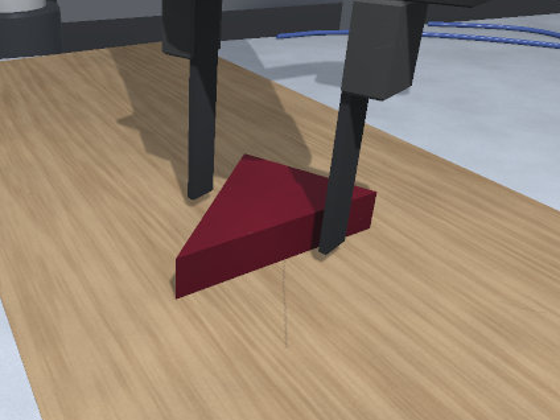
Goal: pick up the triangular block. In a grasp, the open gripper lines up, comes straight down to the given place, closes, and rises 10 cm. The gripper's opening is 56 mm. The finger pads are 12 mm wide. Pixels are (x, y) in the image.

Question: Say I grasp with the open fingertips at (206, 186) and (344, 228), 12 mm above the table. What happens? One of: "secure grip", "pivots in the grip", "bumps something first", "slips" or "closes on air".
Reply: secure grip
